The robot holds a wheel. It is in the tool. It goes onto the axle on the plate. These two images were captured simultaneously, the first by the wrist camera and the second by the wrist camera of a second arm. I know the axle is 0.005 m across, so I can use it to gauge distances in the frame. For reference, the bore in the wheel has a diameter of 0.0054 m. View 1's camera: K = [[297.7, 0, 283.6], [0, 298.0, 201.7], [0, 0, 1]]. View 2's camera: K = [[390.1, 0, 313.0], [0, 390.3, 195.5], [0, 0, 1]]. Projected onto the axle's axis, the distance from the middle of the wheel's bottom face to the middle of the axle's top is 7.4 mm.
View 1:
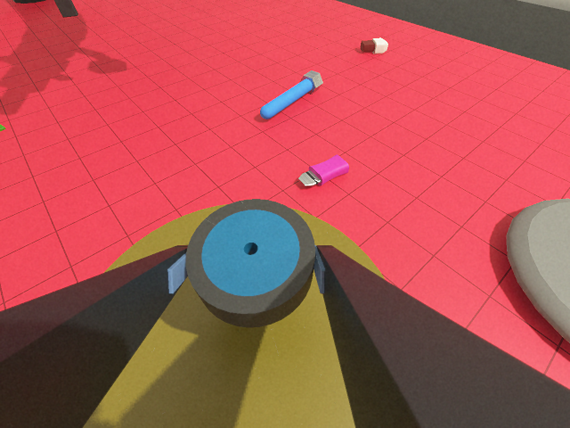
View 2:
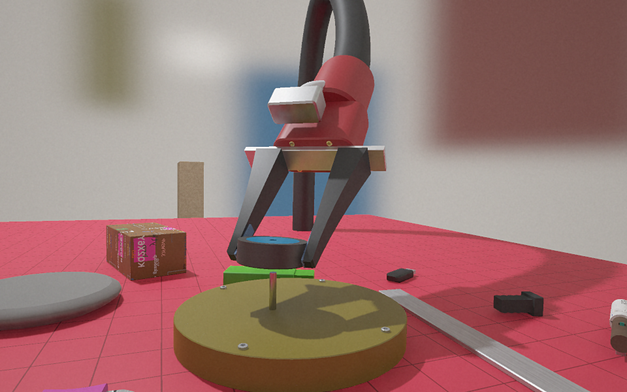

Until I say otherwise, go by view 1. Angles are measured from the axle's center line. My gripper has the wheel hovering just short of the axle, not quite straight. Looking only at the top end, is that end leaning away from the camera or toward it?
Toward the camera.
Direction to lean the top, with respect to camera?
Away from the camera.
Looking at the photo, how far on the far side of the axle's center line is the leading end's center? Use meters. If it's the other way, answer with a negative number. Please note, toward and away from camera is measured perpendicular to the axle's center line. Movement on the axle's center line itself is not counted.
0.0030
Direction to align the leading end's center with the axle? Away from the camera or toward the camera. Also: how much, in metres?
toward, 0.0030 m
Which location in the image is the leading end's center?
[255, 267]
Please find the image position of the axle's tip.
[256, 282]
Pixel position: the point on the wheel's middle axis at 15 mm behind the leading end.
[251, 249]
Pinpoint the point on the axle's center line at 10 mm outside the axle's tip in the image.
[254, 271]
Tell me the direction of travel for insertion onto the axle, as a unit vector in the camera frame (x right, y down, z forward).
[0.00, 0.67, 0.74]
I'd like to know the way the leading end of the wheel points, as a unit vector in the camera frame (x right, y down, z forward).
[0.02, 0.63, 0.78]
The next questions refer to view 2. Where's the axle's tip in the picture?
[273, 272]
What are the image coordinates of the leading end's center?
[271, 262]
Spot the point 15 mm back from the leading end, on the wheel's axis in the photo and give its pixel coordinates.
[272, 241]
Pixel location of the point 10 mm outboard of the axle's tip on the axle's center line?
[273, 258]
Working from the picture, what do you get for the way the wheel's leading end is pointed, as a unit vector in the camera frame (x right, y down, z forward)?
[-0.06, 1.00, 0.00]
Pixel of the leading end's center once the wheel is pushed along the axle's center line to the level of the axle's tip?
[271, 273]
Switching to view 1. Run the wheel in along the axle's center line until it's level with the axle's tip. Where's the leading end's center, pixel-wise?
[256, 276]
